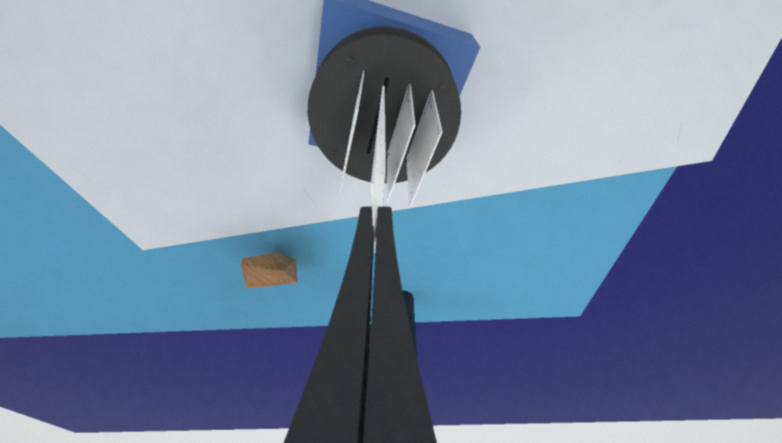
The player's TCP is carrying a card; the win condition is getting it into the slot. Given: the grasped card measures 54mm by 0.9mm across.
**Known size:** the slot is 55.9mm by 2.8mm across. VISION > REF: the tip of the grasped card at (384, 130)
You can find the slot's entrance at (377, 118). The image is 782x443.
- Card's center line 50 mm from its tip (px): (379, 181)
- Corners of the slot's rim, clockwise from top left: (385, 76), (389, 78), (369, 154), (366, 153)
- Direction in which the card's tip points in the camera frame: [0.03, -0.72, 0.70]
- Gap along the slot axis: 25.5 mm
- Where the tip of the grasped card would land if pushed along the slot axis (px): (384, 111)
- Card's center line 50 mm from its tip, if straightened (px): (382, 180)
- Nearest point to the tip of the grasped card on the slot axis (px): (375, 138)

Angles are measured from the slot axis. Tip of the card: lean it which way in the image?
Left

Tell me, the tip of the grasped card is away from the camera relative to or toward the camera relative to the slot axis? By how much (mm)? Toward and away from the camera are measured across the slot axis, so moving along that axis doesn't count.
Toward, 5.4 mm

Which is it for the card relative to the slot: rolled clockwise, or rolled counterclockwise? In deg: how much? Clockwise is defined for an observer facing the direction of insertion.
Counterclockwise, 15 degrees

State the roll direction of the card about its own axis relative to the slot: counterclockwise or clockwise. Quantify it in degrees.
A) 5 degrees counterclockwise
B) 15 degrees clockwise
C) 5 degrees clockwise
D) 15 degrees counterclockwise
D
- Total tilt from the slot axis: 2 degrees
